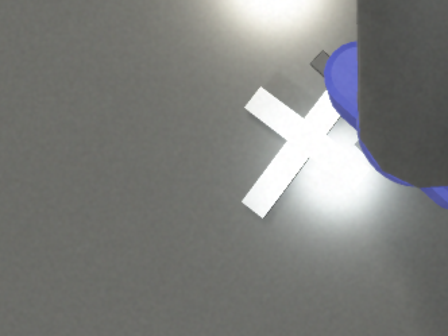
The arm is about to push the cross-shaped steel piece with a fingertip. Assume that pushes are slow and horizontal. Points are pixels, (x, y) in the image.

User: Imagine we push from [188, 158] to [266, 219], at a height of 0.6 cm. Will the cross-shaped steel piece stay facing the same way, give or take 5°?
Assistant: No.
